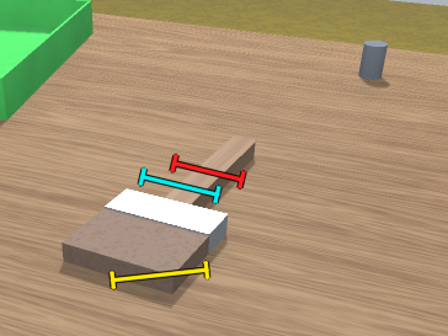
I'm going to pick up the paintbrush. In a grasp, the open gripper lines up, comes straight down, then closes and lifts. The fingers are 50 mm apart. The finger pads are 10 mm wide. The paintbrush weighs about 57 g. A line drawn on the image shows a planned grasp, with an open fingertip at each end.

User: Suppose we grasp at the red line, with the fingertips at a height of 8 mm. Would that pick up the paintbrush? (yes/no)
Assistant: yes
